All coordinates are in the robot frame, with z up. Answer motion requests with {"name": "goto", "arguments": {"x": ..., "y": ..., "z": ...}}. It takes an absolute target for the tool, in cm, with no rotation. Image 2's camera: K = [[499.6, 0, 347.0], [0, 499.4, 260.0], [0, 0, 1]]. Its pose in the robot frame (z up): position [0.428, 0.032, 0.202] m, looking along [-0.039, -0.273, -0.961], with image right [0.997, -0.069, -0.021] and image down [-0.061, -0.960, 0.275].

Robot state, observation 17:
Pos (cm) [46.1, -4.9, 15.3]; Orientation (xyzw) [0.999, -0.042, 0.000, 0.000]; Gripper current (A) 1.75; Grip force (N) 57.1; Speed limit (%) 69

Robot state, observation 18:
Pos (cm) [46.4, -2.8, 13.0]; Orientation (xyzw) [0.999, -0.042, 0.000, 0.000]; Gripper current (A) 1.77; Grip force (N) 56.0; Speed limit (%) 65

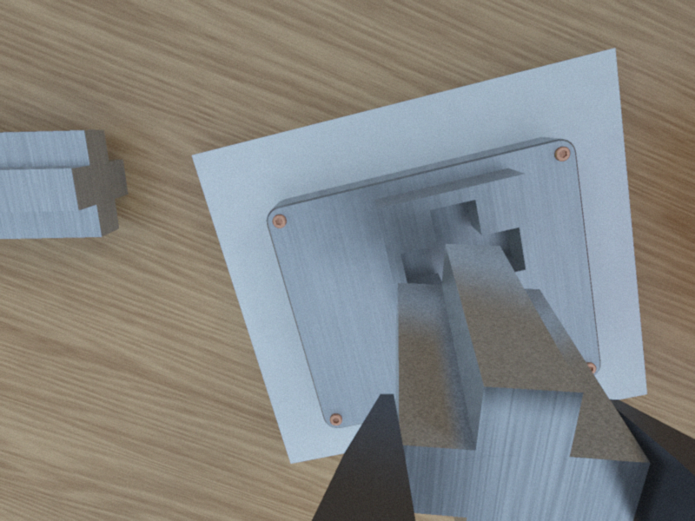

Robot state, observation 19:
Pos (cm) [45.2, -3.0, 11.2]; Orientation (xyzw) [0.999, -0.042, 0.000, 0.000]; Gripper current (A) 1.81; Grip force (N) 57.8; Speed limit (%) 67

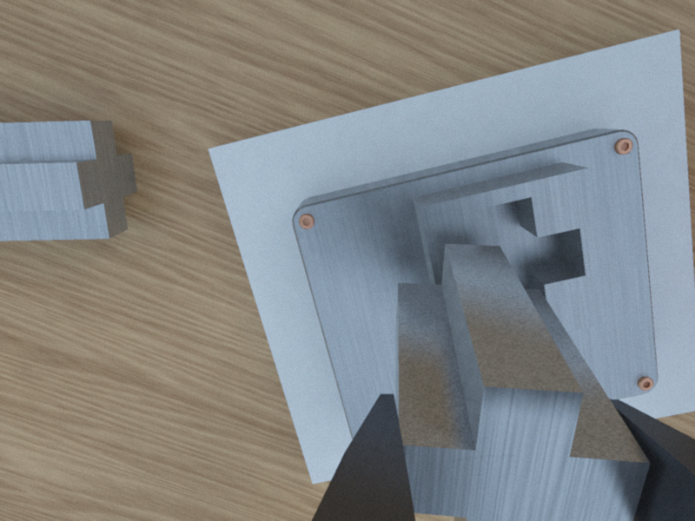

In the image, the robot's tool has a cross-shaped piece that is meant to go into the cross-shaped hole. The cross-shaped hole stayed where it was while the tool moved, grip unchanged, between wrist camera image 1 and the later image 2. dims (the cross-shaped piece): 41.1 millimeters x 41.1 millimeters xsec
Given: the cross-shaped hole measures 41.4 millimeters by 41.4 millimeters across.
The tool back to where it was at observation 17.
{"name": "goto", "arguments": {"x": 46.1, "y": -4.9, "z": 15.3}}
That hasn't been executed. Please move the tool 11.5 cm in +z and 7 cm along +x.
{"name": "goto", "arguments": {"x": 52.2, "y": -3.0, "z": 22.7}}
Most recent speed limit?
67%
